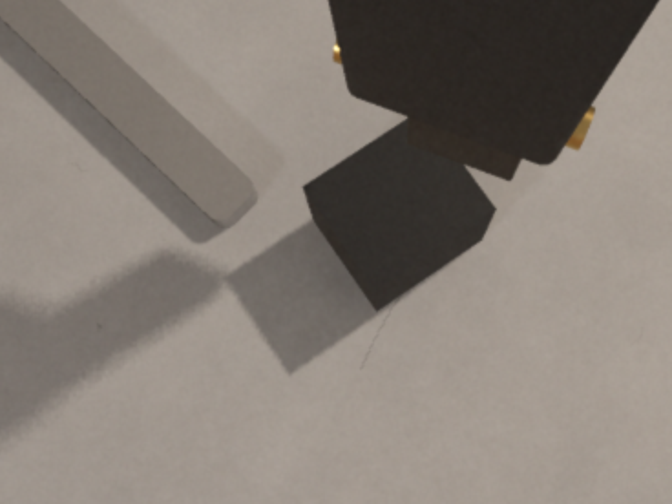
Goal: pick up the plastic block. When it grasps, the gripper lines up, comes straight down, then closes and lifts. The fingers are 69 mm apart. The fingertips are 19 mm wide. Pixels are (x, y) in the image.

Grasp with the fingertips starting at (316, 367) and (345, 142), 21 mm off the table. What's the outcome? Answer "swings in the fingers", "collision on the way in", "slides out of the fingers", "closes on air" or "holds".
slides out of the fingers
